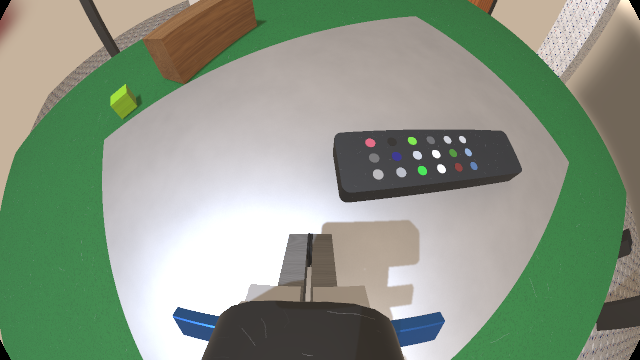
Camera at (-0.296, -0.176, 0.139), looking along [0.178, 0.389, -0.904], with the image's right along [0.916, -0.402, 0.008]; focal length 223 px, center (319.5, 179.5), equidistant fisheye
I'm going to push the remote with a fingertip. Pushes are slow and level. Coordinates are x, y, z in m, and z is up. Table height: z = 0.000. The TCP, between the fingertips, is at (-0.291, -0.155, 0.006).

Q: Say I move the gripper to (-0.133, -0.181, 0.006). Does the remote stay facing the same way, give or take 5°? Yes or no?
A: Yes

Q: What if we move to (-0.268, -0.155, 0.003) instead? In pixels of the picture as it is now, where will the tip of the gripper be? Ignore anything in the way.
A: (345, 228)

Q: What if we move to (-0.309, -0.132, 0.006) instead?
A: (270, 219)

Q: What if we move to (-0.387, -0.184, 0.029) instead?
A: (171, 337)
